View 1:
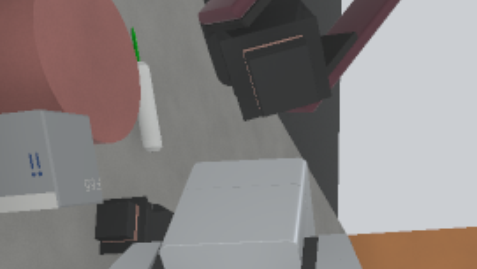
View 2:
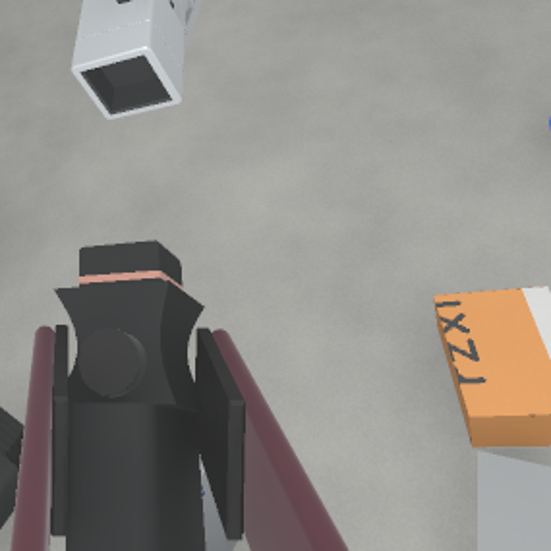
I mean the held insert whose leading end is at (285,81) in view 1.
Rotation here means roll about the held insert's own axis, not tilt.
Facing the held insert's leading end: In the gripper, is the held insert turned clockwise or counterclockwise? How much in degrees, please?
Clockwise, 23°
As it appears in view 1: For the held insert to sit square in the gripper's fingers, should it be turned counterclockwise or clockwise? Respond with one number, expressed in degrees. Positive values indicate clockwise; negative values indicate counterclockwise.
-23
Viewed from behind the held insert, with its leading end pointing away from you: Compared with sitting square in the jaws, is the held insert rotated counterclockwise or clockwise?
Counterclockwise
